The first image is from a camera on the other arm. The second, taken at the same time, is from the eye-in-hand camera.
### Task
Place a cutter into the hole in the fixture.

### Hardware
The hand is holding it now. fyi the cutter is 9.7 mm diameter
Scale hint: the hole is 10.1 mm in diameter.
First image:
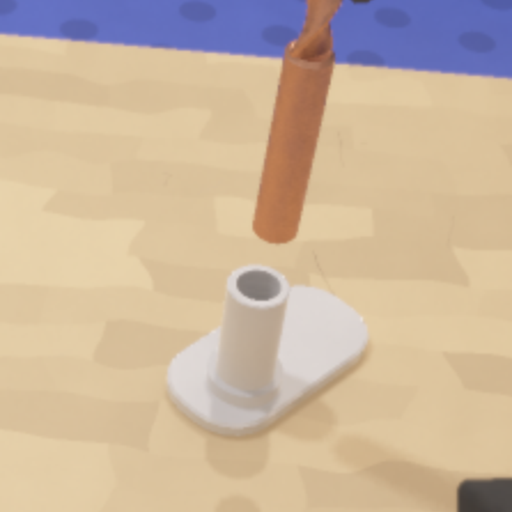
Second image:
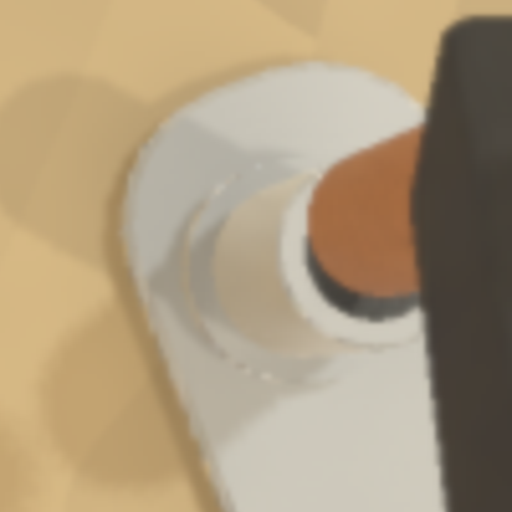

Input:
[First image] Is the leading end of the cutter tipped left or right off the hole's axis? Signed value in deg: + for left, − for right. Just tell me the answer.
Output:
+1
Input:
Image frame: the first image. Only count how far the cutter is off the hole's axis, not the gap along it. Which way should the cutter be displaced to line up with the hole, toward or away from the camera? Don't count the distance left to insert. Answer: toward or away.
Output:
away
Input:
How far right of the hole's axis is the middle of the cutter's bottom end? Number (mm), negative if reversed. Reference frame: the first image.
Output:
+1.5
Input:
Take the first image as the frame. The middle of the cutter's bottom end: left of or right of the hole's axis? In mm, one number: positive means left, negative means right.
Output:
-1.5
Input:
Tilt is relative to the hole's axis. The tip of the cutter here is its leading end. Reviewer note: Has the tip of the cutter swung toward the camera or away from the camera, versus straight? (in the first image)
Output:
The tip has swung 2° away from the camera.
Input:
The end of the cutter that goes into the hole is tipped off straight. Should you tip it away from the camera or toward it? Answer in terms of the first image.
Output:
toward
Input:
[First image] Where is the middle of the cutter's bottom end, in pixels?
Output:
(274, 231)
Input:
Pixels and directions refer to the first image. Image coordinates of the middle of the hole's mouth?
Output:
(258, 285)
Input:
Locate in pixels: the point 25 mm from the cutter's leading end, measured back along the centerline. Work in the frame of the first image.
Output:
(293, 138)
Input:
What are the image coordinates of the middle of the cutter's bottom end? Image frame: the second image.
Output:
(378, 223)
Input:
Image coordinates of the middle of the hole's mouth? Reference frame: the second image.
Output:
(373, 251)
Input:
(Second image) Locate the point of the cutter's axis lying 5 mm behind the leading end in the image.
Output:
(392, 219)
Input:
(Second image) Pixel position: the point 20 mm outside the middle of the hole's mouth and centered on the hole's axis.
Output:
(441, 235)
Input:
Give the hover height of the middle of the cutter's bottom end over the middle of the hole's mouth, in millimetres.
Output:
19.4
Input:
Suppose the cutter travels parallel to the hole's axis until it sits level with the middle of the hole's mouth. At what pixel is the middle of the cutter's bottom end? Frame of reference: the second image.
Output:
(318, 240)
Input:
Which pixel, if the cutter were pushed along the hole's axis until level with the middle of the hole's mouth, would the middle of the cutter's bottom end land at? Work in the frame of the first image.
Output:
(263, 297)
